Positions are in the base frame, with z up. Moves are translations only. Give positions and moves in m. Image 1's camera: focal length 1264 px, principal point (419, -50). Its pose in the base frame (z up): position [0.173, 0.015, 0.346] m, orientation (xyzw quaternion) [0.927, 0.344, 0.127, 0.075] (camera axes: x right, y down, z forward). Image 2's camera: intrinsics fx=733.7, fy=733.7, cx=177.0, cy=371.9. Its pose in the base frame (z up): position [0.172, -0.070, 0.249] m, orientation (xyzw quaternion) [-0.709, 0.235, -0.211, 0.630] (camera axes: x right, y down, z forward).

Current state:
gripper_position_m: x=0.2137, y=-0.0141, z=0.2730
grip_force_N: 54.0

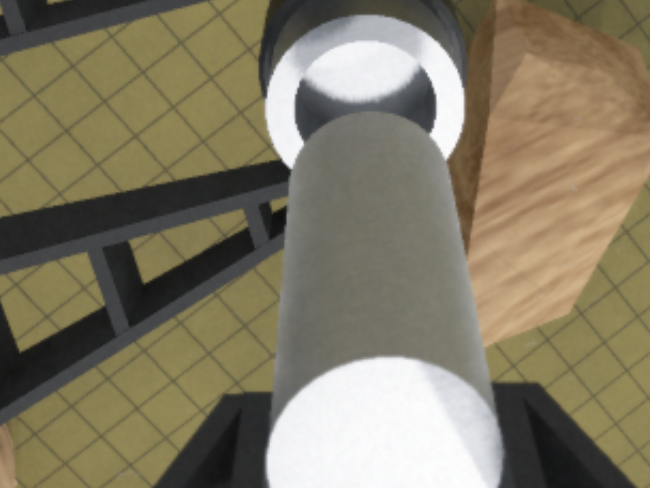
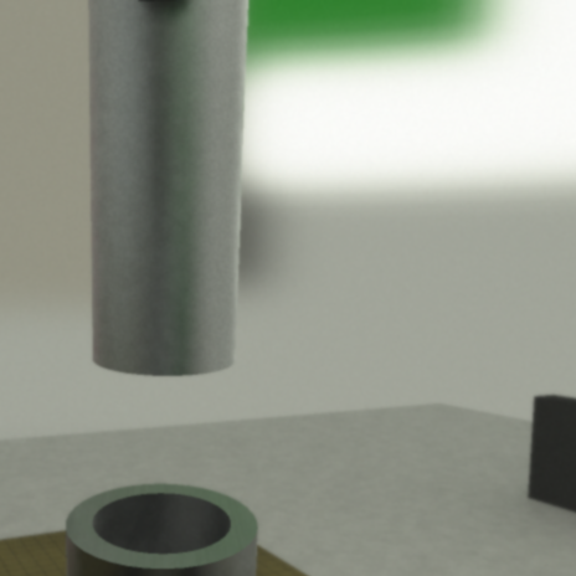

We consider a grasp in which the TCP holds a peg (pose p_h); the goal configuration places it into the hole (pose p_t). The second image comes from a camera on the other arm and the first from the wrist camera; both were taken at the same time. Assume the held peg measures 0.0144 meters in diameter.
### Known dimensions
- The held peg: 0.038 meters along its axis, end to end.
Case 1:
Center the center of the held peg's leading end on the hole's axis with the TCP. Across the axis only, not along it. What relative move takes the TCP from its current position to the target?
x=0.0000, y=0.0000, z=0.0000
